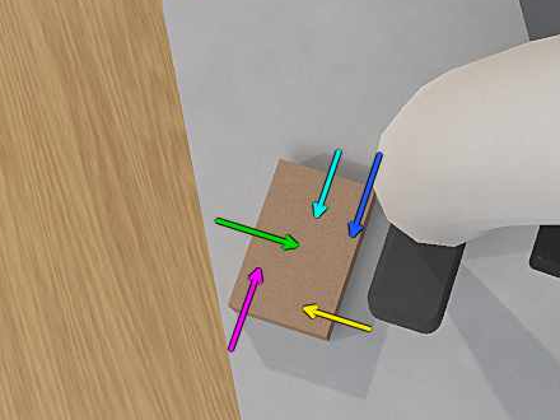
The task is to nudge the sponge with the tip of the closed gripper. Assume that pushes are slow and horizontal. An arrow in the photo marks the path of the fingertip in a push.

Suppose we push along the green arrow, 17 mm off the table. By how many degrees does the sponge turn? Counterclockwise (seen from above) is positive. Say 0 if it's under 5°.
0
